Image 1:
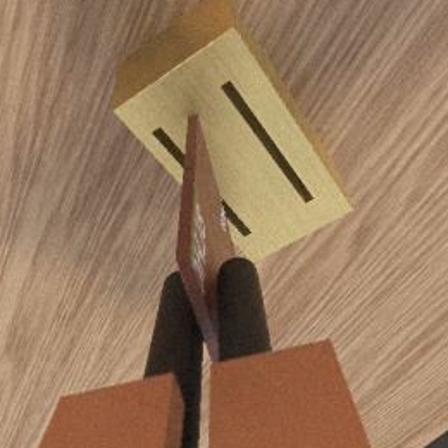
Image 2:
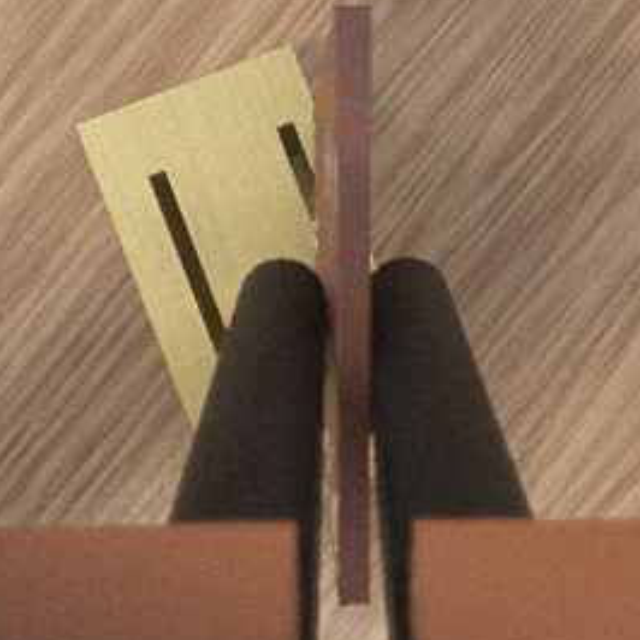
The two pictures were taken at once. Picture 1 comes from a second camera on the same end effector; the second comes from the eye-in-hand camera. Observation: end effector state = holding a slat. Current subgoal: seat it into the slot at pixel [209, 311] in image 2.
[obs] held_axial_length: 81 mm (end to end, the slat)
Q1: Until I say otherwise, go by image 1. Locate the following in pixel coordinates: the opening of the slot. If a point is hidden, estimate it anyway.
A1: [271, 147]

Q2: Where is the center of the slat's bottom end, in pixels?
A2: [214, 191]

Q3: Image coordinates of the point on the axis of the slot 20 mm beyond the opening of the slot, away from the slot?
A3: [281, 180]

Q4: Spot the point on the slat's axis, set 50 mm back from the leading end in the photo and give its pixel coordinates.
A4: [214, 276]

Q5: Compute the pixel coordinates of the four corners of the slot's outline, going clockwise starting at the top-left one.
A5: [220, 86], [230, 80], [314, 198], [305, 203]

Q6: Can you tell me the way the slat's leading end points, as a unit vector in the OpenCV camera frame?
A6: [0.01, -0.57, 0.82]

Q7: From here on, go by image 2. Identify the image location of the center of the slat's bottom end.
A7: [323, 263]

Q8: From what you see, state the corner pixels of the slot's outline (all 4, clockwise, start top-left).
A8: [147, 176], [165, 169], [271, 446], [253, 452]

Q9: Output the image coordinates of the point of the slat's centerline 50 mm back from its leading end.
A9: [337, 290]

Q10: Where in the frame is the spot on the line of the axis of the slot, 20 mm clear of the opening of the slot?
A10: [191, 310]

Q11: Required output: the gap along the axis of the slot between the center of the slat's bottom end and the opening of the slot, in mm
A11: 4.8 mm

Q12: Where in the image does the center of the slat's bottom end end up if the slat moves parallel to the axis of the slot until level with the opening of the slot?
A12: [323, 265]

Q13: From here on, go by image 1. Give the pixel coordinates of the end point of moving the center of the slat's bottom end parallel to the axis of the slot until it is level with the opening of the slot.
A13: [213, 184]

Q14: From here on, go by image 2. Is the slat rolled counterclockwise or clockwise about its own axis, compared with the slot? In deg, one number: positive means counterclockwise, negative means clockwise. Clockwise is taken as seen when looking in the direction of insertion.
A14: -20

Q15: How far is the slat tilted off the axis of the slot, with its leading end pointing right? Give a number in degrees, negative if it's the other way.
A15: -3

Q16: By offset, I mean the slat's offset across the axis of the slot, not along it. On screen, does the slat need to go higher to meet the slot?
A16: No

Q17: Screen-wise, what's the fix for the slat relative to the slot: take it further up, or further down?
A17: Take it further down on the screen.

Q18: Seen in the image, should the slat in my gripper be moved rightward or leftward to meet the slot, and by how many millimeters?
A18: Leftward, 23.9 mm

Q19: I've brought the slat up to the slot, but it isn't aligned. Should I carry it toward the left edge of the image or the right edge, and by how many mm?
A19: The left edge, 23.9 mm

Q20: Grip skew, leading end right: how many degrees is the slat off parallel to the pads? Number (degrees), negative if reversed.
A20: -3

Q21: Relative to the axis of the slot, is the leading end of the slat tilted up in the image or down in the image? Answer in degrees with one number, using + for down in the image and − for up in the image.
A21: -8

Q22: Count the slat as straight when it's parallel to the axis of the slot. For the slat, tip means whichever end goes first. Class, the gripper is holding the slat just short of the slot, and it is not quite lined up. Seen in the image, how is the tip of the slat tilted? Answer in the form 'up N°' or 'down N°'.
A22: up 8°

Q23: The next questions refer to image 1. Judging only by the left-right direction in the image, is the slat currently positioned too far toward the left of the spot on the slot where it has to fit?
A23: Yes

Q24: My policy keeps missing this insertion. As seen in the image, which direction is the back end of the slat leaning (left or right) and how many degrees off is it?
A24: Left, 3 degrees

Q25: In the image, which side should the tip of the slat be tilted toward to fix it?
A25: Left
